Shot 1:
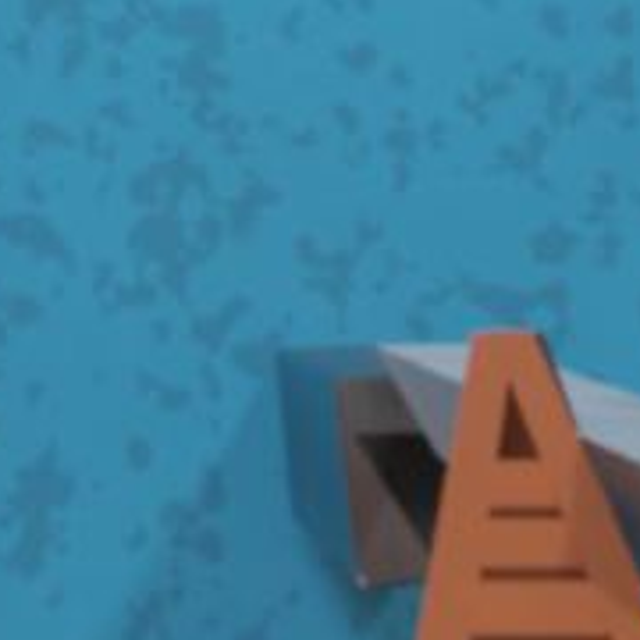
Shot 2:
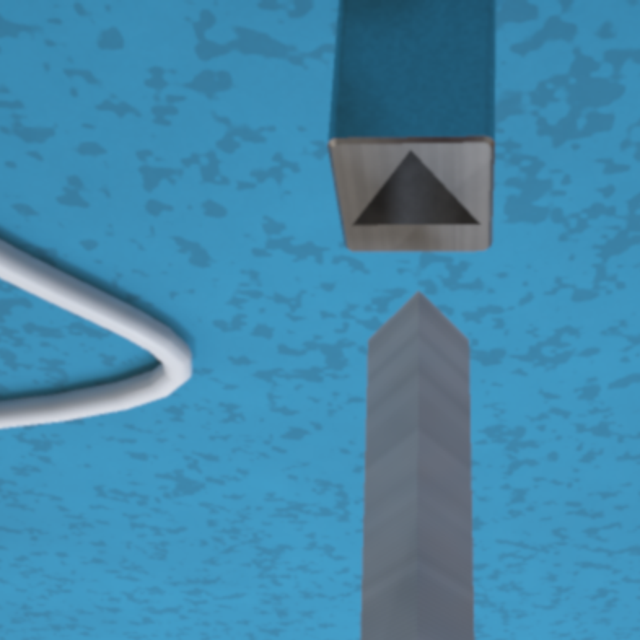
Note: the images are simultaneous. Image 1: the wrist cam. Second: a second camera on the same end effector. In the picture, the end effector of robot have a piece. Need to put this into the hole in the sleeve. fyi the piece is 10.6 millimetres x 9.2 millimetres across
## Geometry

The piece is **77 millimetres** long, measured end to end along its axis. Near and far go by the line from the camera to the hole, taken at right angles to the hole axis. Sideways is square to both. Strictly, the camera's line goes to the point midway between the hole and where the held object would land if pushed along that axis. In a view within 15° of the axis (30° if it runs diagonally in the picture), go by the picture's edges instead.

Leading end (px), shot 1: (432, 381)
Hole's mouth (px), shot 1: (425, 476)
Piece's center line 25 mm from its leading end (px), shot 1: (509, 417)
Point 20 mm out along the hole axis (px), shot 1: (488, 513)
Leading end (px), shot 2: (418, 324)
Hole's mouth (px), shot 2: (414, 201)
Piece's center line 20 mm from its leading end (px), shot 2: (417, 503)
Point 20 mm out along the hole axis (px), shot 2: (407, 380)
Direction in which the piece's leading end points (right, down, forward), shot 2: [0.02, -0.91, 0.41]
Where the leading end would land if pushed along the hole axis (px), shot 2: (421, 254)
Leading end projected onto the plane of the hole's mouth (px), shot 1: (408, 372)
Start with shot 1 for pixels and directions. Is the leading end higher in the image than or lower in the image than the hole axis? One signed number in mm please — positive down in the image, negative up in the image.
-7.8
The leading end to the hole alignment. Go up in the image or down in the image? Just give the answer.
Down
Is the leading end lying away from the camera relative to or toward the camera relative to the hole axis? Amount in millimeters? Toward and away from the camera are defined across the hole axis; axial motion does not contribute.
4.2 mm toward
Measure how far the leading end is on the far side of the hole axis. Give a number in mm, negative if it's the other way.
-4.2
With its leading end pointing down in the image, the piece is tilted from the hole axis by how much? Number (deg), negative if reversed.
-1
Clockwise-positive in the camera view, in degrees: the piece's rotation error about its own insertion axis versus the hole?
2°
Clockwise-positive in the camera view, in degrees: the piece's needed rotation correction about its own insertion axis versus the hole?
-2°
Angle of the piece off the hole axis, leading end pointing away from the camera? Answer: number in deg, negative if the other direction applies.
1
